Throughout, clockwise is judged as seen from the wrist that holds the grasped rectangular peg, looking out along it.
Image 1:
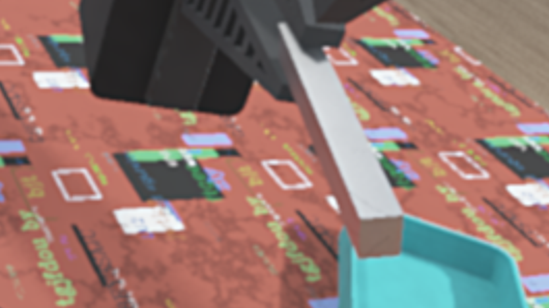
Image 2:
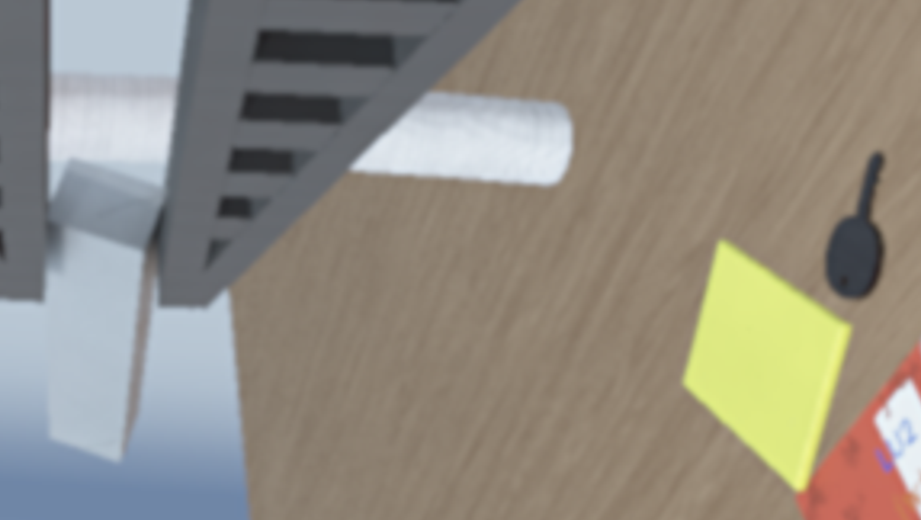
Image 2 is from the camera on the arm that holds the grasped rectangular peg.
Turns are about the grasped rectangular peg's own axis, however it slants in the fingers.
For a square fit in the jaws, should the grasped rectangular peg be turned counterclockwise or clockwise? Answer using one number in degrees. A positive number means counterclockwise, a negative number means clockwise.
18.1

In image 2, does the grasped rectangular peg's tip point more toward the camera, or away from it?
away
